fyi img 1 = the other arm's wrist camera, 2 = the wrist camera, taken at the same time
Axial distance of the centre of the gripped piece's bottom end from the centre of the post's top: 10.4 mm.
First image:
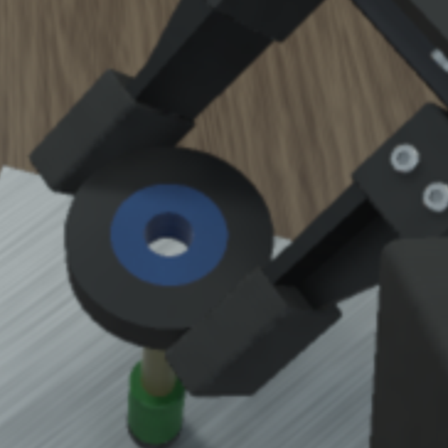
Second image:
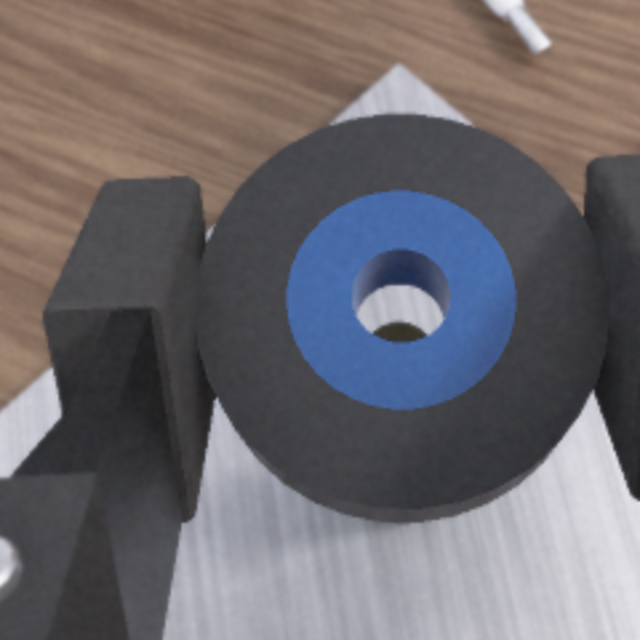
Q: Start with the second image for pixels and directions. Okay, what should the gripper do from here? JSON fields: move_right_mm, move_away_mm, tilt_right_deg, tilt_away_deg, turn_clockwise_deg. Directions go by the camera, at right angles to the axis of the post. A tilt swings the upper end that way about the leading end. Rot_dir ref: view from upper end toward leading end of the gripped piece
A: {"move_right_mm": -0.1, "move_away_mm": 0.0, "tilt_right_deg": -1, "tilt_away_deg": 0, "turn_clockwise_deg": 0}
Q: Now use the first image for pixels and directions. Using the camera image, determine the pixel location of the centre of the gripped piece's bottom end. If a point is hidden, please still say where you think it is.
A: (167, 259)
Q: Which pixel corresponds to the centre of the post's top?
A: (165, 284)
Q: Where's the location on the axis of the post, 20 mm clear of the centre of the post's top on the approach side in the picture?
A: (169, 236)
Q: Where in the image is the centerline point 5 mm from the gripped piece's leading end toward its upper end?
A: (168, 246)
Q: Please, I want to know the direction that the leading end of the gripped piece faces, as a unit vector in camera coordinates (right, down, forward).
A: [0.02, 0.46, 0.89]
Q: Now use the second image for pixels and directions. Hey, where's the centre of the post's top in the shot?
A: (398, 356)
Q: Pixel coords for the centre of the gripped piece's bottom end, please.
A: (399, 327)
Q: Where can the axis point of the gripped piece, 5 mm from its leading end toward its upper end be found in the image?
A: (400, 311)
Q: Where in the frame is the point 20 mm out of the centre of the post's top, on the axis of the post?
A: (397, 296)
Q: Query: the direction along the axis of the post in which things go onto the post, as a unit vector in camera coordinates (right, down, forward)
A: [0.04, 0.42, 0.90]
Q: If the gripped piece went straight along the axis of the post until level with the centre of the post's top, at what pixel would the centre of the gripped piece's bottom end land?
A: (400, 356)
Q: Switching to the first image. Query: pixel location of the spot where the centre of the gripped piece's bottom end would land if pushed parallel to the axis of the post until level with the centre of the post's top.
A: (165, 284)
